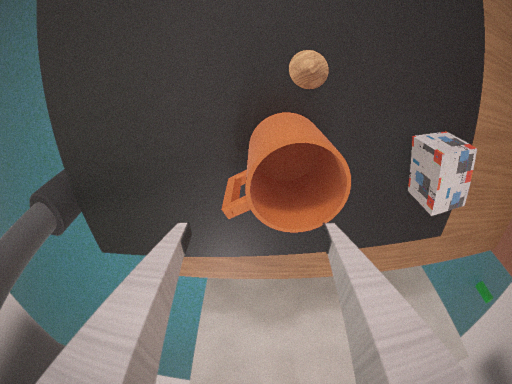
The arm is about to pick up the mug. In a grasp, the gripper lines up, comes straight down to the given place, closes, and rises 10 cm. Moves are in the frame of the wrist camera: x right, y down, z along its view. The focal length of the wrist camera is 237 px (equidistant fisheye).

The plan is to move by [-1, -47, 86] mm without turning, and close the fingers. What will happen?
It's held firmly, and lifts cleanly.

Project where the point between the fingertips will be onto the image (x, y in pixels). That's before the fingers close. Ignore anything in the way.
[254, 160]

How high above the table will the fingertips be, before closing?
56 mm
